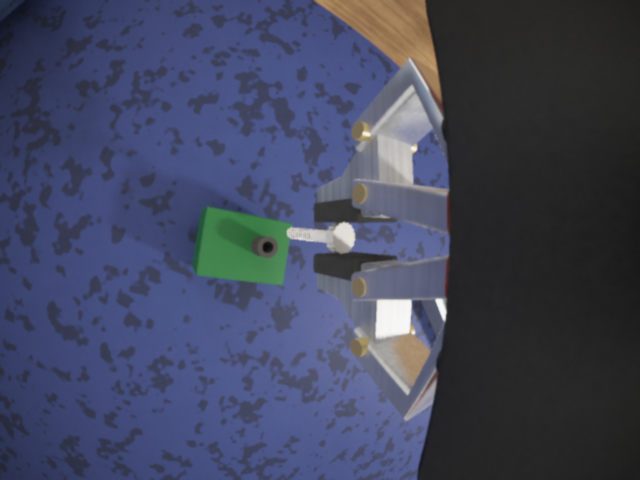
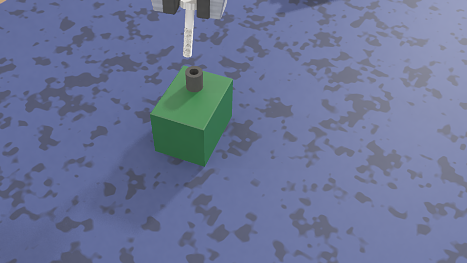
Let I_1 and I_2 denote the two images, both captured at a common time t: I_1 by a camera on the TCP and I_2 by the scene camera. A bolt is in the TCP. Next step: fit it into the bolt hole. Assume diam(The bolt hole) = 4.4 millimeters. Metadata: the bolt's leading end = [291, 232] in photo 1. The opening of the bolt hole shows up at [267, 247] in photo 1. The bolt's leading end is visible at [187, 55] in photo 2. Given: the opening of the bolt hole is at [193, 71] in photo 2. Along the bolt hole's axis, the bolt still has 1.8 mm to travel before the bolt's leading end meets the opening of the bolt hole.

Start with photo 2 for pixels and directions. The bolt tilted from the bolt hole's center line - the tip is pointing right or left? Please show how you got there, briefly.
Tip at [187, 55]
20 mm back along its center line: [189, 15]
If it were straight, that would be at [185, 19]
The difference has a component of 4.7 px right
At about 2.28 px/mm, that's 4.7 / 2.28 = 2.1 mm
Its rear end leans asin(2.1 / 20) = 6° that way, so its tip points left
So: left
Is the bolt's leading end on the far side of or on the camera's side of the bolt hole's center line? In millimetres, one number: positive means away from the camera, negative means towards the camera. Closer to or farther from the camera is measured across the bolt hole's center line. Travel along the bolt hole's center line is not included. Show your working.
Photo 2: tip at [187, 55], bolt hole at [193, 71]
Photo 1: tip at [291, 232], bolt hole at [267, 247]
Let g be the gap along the axis, d the offset away from photo 2's camera, and s the offset to the right in photo 2
s ≈ -2.7 mm
In photo 2 it looks 7.6 mm out along the axis: 0.75 g + 0.66 d + 0.01 s = 7.6
In photo 1 it looks 7.5 mm out along the axis: 0.32 g + 0.85 d + 0.43 s = 7.5
Solving: g = 1.8 mm, d = 9.5 mm
So: 9.5
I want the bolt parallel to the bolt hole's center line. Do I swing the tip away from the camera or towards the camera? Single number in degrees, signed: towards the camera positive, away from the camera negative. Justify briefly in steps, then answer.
Tip at [187, 55]
20 mm back along its center line: [189, 15]
If it were straight, that would be at [185, 19]
The difference has a component of 5.0 px away from the camera
At about 1.35 px/mm, that's 5.0 / 1.35 = 3.7 mm
Its rear end leans asin(3.7 / 20) = 11° that way, so its tip points towards the camera
So: -11
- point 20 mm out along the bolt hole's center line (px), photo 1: [288, 251]
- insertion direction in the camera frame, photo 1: [-0.48, -0.03, 0.87]
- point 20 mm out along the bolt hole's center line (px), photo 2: [192, 36]
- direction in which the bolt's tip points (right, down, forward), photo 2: [-0.11, 0.79, 0.60]
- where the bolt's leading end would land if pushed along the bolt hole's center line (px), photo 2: [187, 58]
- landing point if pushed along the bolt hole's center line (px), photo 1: [289, 232]
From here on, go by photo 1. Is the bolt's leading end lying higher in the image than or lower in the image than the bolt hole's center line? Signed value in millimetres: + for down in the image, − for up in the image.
-6.1
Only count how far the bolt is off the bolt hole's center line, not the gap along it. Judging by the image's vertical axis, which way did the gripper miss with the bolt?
Up
